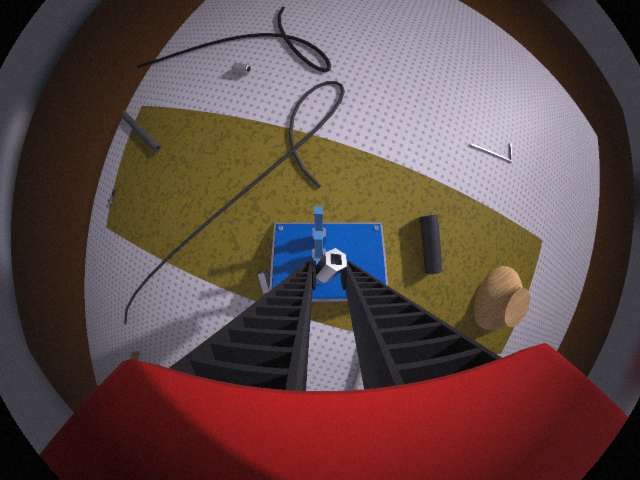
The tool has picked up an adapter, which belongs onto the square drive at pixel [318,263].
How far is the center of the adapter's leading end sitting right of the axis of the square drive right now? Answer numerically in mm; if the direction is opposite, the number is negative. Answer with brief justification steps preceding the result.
Leading end at (324, 272), square drive at (318, 263)
Gap along the axis ≈ 2.4 mm
Pushed straight on, it lands at (324, 273)
Its miss has a component of 5.9 px right
Scale that way ≈ 1.51 px/mm
Offset = 5.9 / 1.51 = 3.9 mm
Answer: 3.9
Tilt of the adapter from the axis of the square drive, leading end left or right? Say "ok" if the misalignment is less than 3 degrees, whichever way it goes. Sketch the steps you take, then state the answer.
Leading end at (324, 272)
20 mm back along its center line: (334, 260)
If it were straight, that would be at (324, 265)
The difference has a component of 10.7 px right
At about 1.76 px/mm, that's 10.7 / 1.76 = 6.1 mm
Its back end leans asin(6.1 / 20) = 18° that way, so its leading end points left
Answer: left
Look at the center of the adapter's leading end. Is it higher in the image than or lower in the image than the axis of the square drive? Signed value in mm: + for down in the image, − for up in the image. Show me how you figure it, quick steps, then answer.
Leading end at (324, 272), square drive at (318, 263)
Gap along the axis ≈ 2.4 mm
Pushed straight on, it lands at (324, 273)
Its miss has a component of 10.7 px down in the image
Scale that way ≈ 1.46 px/mm
Offset = 10.7 / 1.46 = 7.3 mm
Answer: 7.3
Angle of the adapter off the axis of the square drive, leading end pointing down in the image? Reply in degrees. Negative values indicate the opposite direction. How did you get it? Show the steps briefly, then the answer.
Leading end at (324, 272)
20 mm back along its center line: (334, 260)
If it were straight, that would be at (324, 265)
The difference has a component of 4.9 px up in the image
At about 1.69 px/mm, that's 4.9 / 1.69 = 2.9 mm
Its back end leans asin(2.9 / 20) = 8° that way, so its leading end points down in the image
Answer: 8
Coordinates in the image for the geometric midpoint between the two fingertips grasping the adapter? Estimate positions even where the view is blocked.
(328, 269)
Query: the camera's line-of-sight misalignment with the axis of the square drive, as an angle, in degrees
15
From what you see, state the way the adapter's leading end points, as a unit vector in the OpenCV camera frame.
[-0.30, 0.50, 0.81]
